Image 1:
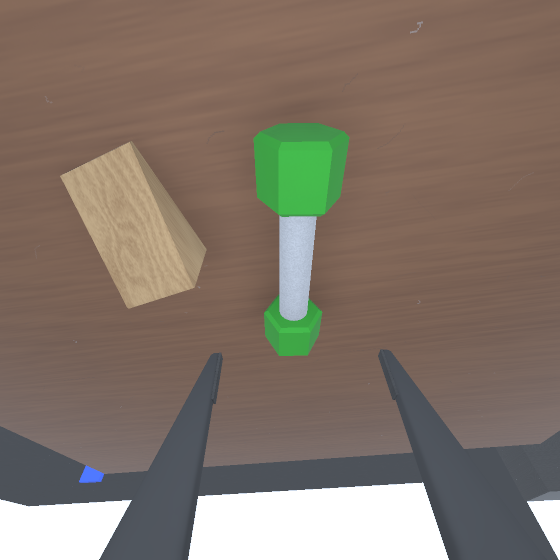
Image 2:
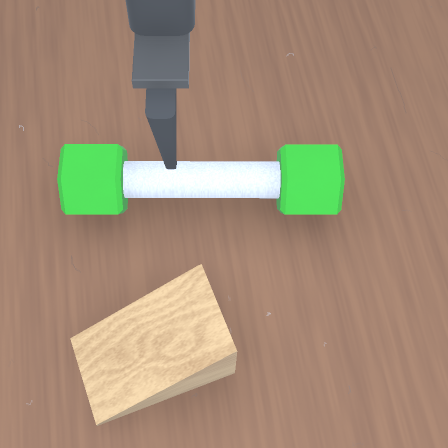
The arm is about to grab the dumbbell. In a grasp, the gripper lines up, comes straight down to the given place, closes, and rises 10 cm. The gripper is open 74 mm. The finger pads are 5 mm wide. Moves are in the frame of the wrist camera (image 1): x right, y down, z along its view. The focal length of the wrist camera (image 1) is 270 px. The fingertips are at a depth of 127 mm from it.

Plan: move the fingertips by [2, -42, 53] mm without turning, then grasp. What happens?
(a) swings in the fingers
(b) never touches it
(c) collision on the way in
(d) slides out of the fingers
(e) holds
b

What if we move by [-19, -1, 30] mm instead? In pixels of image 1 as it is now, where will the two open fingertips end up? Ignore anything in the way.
[201, 339] and [328, 337]

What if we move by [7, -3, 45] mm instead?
[248, 330] and [363, 328]

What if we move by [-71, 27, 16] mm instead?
[93, 398] and [233, 395]

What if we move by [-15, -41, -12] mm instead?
[180, 266] and [354, 264]

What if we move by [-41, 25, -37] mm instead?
[77, 461] and [298, 455]

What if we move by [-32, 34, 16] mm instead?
[167, 410] and [307, 407]

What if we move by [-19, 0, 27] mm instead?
[198, 342] and [327, 339]

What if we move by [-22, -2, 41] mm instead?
[200, 333] and [319, 331]
